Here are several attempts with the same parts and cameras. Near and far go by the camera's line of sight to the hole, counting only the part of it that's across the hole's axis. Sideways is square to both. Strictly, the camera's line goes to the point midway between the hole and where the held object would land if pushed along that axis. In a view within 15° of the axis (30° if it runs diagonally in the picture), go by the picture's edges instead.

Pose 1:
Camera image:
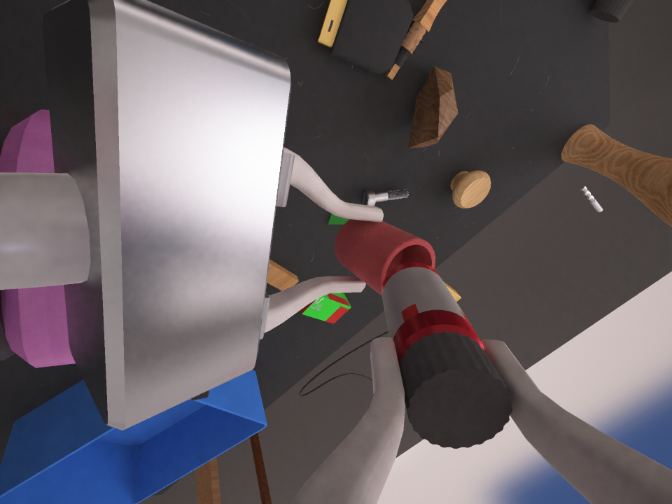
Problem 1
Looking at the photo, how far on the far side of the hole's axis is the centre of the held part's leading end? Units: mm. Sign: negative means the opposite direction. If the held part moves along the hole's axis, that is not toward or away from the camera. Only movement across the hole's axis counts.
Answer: -5

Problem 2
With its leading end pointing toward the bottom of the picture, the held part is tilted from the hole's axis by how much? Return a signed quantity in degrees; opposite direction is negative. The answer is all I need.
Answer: -15

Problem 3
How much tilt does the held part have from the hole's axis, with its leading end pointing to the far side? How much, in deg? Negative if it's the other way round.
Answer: +27

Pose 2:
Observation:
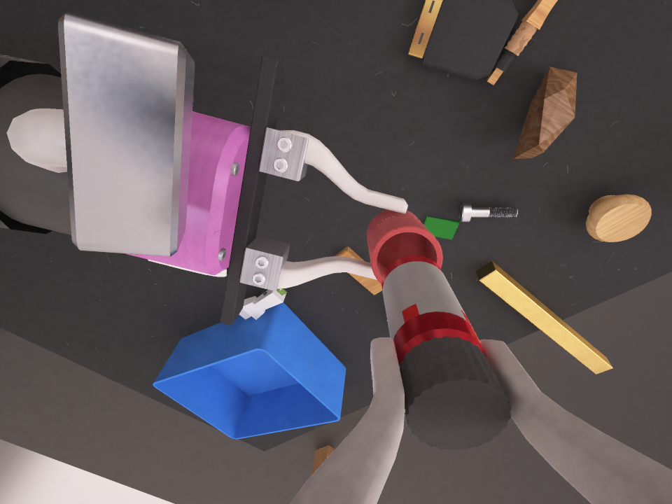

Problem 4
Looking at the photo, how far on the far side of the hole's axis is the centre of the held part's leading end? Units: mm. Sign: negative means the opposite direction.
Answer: +3

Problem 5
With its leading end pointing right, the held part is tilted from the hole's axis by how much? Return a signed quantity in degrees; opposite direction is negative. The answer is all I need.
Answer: +3

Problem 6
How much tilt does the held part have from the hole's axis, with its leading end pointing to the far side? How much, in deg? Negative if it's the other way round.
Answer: -6

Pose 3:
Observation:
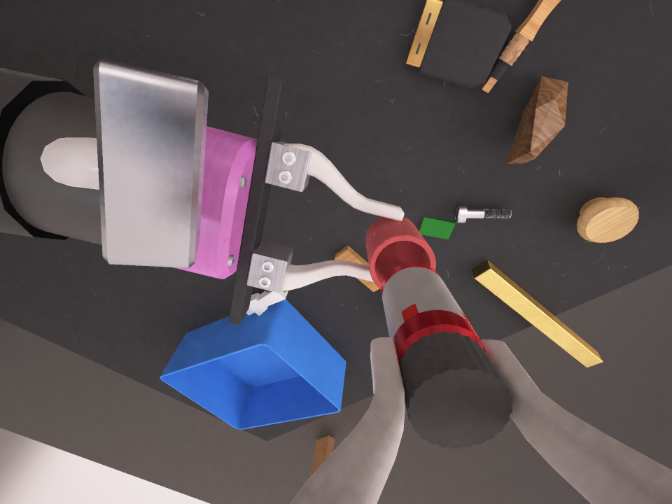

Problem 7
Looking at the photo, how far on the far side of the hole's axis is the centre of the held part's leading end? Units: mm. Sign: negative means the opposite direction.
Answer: 0

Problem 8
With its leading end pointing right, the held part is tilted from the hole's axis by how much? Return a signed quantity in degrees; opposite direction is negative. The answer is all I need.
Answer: 0

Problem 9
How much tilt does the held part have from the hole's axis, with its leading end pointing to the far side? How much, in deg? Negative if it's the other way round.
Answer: 0

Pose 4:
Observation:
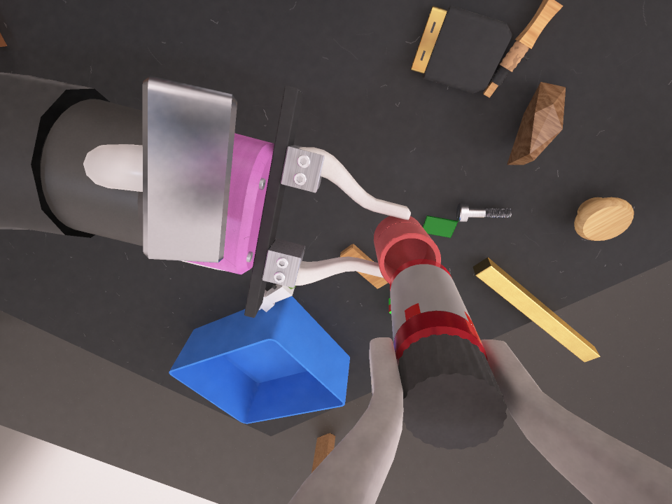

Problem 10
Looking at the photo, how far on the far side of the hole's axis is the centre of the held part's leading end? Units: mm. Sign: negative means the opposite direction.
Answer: -4

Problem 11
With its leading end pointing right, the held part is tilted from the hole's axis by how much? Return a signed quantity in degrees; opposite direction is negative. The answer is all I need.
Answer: +5

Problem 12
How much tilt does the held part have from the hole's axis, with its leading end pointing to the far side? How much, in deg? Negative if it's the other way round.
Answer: 0

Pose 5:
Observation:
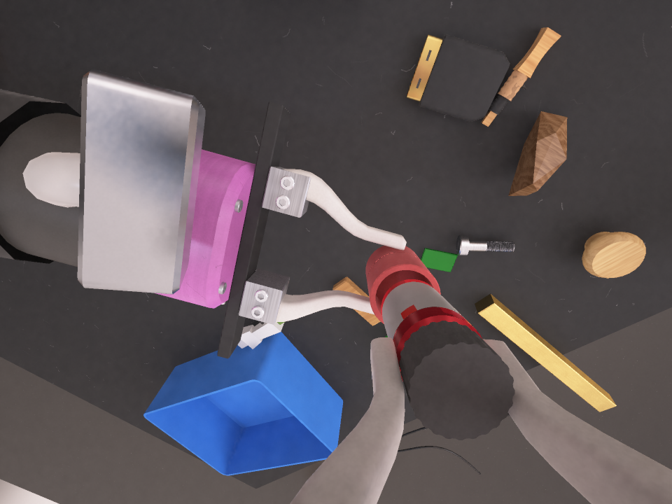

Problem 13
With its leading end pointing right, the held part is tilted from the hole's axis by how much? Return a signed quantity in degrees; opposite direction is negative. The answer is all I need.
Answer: -2

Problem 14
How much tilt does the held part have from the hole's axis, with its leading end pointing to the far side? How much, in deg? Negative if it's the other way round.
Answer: +6

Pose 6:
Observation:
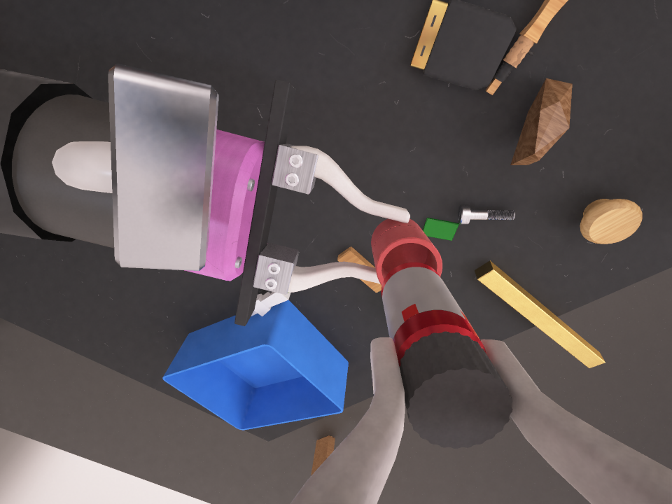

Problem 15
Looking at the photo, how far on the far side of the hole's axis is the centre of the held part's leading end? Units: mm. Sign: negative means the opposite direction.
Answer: -2

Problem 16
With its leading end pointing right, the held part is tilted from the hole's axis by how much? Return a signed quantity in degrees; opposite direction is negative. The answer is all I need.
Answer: 0

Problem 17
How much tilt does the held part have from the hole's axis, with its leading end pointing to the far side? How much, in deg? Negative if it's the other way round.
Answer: 0

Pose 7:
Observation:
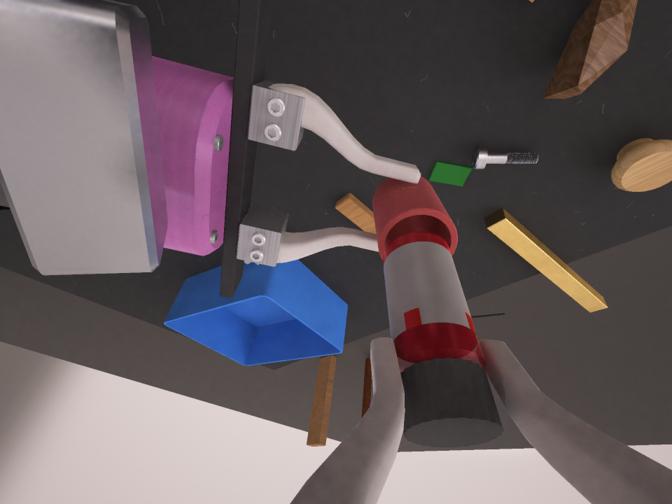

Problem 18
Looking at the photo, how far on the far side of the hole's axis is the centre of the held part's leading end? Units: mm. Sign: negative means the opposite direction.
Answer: -1

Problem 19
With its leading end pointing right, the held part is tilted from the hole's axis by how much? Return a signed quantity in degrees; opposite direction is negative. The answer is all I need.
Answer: +4

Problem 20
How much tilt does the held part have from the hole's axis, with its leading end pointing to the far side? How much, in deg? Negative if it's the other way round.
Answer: -12

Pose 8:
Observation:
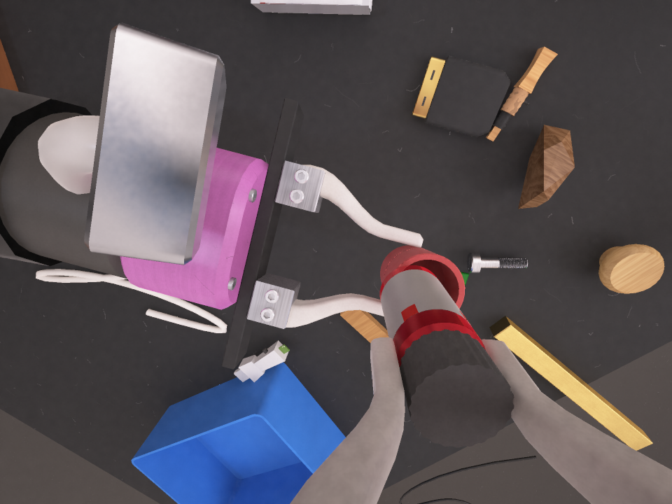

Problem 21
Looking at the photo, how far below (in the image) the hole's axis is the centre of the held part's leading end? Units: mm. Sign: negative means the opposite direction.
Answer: 0

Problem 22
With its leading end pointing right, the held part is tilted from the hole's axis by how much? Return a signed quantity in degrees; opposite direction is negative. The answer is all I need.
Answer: -1

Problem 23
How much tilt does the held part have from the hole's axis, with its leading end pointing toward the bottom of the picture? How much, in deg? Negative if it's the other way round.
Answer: -12
